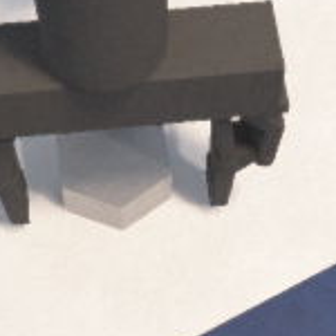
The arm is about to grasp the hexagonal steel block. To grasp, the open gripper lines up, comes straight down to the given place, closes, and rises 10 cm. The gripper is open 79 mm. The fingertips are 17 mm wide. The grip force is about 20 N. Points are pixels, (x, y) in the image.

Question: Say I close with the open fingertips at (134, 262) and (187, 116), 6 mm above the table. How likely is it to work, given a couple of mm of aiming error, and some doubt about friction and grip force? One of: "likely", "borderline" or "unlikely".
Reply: borderline
